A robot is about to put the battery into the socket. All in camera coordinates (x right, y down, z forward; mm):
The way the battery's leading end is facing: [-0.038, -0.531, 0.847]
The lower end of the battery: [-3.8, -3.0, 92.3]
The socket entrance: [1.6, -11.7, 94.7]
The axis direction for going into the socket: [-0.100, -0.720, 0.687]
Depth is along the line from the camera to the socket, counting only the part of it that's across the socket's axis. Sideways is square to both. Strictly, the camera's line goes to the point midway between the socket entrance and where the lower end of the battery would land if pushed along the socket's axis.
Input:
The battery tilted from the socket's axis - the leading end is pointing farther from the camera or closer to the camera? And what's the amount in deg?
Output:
Farther, 15 degrees
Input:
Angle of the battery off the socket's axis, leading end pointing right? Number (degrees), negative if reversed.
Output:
2
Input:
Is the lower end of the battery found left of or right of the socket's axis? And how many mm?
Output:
Left, 7 mm
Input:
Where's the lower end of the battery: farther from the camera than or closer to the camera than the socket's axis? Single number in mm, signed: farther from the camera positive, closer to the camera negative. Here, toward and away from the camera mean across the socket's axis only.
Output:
4
